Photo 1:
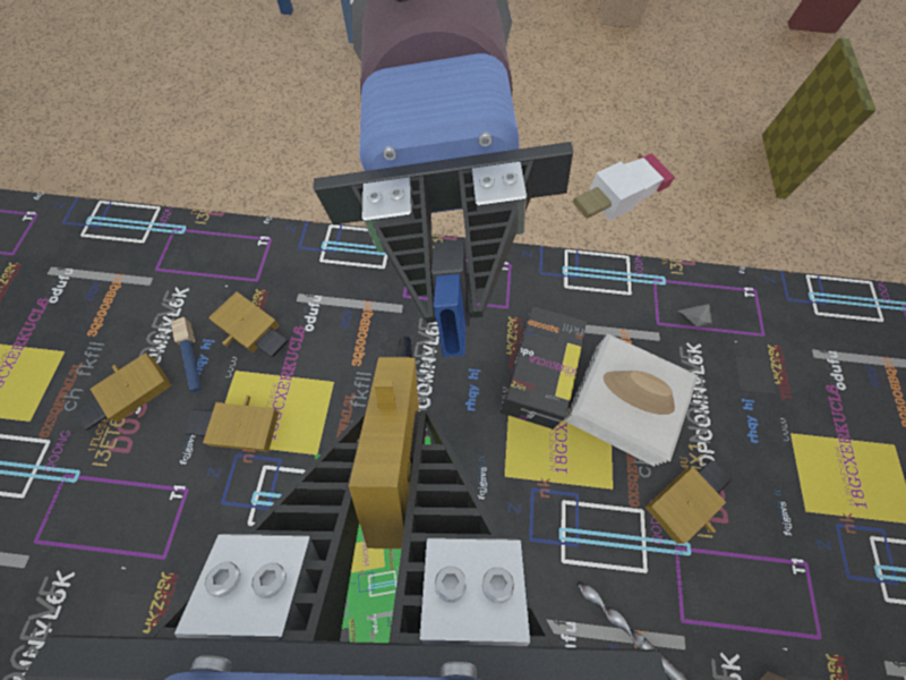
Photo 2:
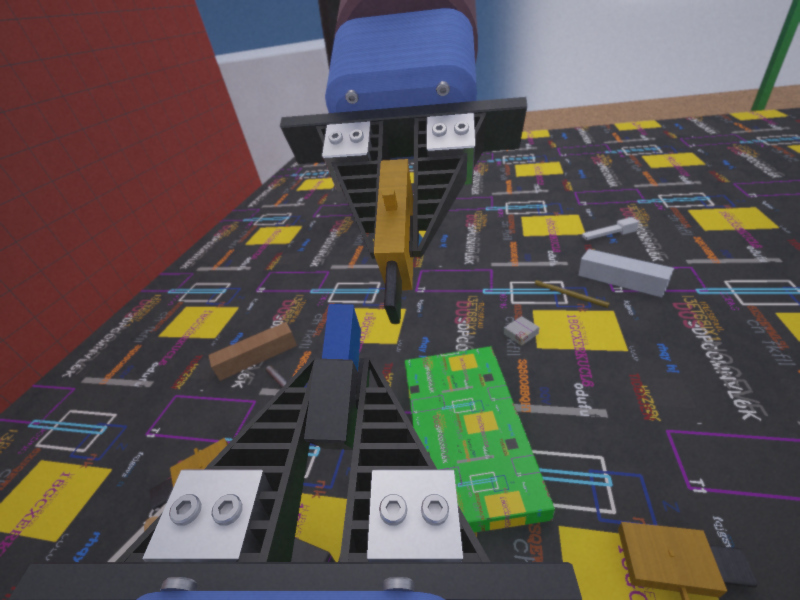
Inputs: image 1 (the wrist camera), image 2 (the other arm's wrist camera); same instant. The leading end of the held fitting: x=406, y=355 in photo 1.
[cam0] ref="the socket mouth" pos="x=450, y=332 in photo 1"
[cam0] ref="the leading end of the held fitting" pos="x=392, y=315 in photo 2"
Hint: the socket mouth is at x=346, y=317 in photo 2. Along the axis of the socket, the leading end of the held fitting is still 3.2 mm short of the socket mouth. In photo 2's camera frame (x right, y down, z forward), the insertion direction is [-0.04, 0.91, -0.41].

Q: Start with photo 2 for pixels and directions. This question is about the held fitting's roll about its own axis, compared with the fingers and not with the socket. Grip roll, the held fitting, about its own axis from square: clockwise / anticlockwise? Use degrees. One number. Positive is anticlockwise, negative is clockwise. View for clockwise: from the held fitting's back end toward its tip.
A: 0
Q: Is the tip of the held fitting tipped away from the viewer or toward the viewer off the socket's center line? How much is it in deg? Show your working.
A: Tip at x=392, y=315
50 mm back along its center line: x=398, y=191
If it were straight, that would be at x=398, y=191
The difference has a component of 0.0 px toward the viewer
At about 1.83 px/mm, that's 0.0 / 1.83 = 0.0 mm
Its back end leans asin(0.0 / 50) = 0° that way
=> 0°
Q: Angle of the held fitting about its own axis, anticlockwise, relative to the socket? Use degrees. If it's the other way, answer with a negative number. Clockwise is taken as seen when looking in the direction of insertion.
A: -6
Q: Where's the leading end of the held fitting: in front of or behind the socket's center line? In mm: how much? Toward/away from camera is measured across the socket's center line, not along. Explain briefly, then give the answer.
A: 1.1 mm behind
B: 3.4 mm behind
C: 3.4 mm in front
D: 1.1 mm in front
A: Photo 2: tip at x=392, y=315, socket at x=346, y=317
Photo 1: tip at x=406, y=355, socket at x=450, y=332
Let g be the gap along the axis, d the offset away from photo 2's camera, and s the offset to the right in photo 2
s ≈ 14.2 mm
In photo 2 it looks 2.0 mm out along the axis: 0.93 g - 0.37 d + 0.02 s = 2.0
In photo 1 it looks 7.7 mm out along the axis: 0.62 g + 0.75 d + 0.22 s = 7.7
Solving: g = 3.2 mm, d = 3.4 mm
=> B
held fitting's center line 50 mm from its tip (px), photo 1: x=382, y=508
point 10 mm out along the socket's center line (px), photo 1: x=448, y=354
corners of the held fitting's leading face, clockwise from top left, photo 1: x=399, y=336, x=410, y=336, x=414, y=373, x=403, y=373
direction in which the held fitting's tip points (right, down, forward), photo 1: [0.02, -0.64, 0.77]
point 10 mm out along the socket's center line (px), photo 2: x=349, y=287
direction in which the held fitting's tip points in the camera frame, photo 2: [-0.04, 0.91, -0.41]
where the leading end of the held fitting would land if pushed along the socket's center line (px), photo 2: x=392, y=324
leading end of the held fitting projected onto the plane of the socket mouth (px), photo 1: x=408, y=348
